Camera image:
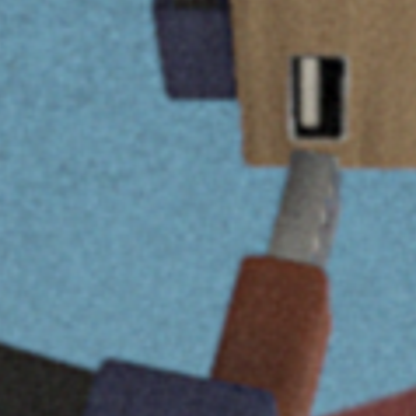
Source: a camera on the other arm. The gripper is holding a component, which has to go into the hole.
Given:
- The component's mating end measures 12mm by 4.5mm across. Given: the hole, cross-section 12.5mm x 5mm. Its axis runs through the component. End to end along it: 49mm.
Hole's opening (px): [318, 99]
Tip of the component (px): [318, 178]
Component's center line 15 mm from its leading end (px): [281, 320]
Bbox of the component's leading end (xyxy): [293, 145, 341, 209]
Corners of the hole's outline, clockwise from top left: [291, 56], [345, 56], [343, 139], [293, 138]
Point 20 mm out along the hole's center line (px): [317, 274]
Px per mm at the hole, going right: 10.4
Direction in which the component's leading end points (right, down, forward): [0.22, -0.89, 0.39]

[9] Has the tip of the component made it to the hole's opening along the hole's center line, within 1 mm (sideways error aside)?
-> No
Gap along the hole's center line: 5.9 mm
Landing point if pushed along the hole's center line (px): [318, 130]

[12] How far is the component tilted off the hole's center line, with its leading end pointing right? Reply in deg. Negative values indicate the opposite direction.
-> 13

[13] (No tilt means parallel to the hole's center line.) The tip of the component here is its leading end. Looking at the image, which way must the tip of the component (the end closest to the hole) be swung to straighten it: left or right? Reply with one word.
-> left

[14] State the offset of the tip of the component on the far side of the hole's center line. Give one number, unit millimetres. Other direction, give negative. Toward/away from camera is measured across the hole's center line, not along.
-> 5.0

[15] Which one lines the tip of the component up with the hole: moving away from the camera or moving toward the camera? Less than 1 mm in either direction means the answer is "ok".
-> Toward

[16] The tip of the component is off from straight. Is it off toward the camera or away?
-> toward

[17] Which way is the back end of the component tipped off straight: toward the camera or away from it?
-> The back end is tipped away from the camera.
